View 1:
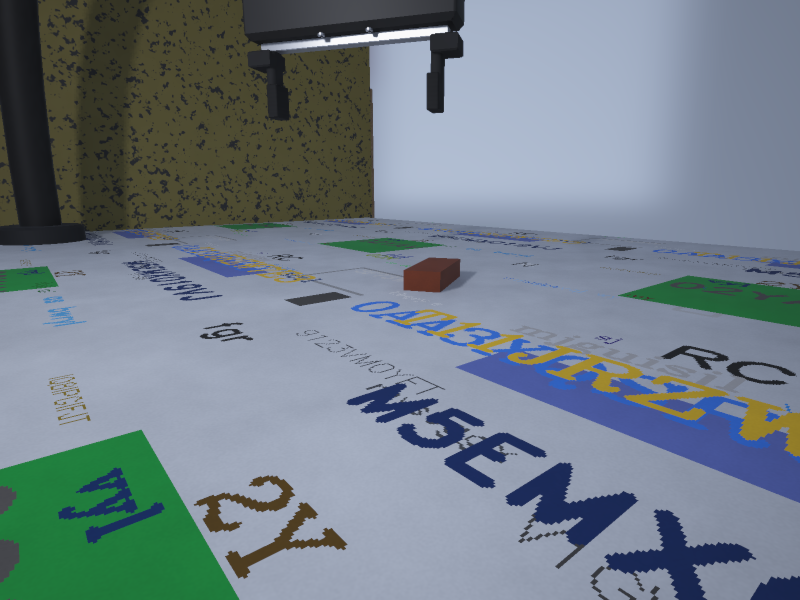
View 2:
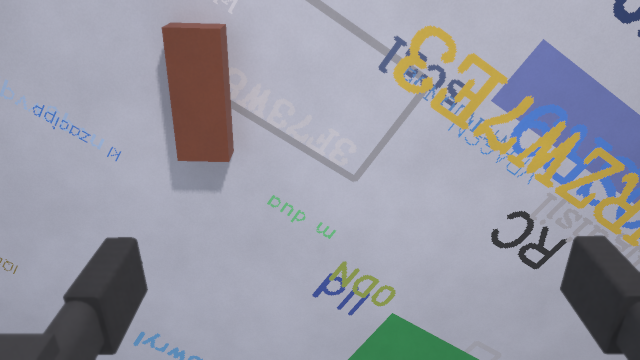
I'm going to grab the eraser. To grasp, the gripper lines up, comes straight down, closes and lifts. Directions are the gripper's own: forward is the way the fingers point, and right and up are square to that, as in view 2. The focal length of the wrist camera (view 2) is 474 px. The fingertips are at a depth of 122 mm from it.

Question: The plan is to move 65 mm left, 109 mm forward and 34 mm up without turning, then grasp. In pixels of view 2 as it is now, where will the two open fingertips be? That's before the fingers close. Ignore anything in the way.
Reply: (65, 50) and (316, 48)

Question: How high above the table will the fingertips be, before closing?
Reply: 5 mm

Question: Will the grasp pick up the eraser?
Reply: Yes

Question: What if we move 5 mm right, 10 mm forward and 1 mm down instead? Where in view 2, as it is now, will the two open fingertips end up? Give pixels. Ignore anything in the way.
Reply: (173, 245) and (565, 244)

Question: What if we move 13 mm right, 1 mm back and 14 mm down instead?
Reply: (200, 307) and (605, 306)

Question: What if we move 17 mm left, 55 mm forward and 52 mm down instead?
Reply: (169, 288) and (434, 287)

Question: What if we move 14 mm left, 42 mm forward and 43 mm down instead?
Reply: (164, 291) and (452, 290)

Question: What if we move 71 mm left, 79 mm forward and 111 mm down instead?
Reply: (96, 347) and (307, 347)

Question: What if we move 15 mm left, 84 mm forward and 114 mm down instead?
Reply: (206, 344) and (413, 344)

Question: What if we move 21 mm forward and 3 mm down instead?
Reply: (169, 229) and (531, 228)
